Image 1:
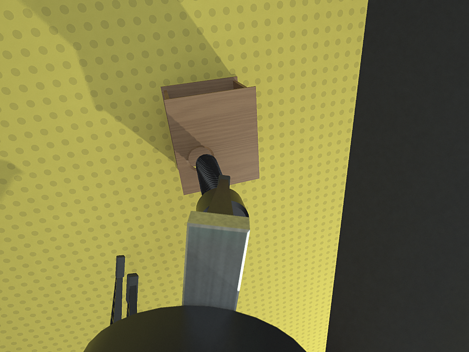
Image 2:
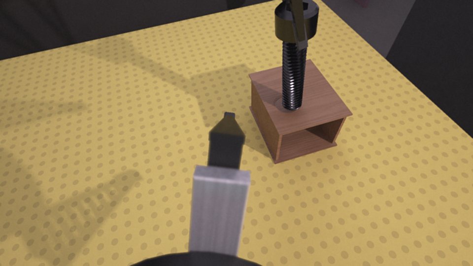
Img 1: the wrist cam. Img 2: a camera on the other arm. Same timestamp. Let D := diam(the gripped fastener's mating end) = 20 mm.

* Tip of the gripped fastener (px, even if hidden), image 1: [206, 163]
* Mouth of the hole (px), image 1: [200, 158]
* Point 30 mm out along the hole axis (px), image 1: [206, 173]
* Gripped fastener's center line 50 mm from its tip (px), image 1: [213, 188]
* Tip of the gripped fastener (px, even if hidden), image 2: [291, 103]
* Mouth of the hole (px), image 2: [285, 103]
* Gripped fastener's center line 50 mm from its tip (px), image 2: [293, 62]
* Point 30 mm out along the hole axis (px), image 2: [289, 81]
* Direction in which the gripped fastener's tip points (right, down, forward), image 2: [0.14, 0.62, 0.77]
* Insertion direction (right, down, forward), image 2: [0.05, 0.59, 0.81]
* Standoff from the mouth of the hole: 3 mm
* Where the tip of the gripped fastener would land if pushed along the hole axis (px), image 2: [291, 106]
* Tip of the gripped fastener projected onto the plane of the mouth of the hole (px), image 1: [205, 162]
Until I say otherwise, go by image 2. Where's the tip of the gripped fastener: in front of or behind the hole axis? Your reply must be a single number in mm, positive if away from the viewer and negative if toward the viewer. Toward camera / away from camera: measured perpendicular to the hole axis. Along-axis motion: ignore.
-2
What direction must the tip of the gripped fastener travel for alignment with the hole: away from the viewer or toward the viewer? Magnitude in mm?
Away, 2 mm
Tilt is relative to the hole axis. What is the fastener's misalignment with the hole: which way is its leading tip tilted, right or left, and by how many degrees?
Right, 6 degrees
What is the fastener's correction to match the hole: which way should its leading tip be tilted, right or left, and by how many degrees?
Left, 6 degrees
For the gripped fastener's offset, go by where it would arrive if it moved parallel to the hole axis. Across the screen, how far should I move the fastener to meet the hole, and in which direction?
6 mm to the left
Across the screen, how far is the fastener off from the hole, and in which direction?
6 mm to the right
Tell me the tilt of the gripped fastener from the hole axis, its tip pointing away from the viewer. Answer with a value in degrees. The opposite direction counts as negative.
-1
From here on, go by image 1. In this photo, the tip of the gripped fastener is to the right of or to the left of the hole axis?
Right
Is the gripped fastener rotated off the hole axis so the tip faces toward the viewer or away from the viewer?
Away
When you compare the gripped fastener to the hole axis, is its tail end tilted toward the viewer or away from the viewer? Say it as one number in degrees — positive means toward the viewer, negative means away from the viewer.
5
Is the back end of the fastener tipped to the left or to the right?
left
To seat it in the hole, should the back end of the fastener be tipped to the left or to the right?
right
